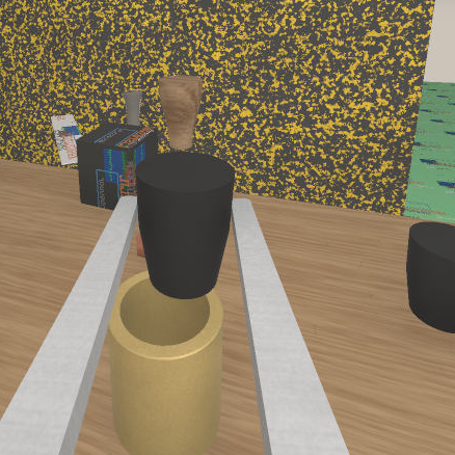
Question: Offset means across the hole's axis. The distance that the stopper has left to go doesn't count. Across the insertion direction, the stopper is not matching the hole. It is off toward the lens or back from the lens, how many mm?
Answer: Back from the lens, 2.5 mm.

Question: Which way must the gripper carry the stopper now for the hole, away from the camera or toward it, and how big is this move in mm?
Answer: Toward the camera, 2.5 mm.

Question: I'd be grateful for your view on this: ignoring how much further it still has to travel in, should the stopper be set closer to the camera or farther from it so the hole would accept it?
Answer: closer

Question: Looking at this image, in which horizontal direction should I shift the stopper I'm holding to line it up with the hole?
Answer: To the left.

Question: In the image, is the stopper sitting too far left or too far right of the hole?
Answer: Right
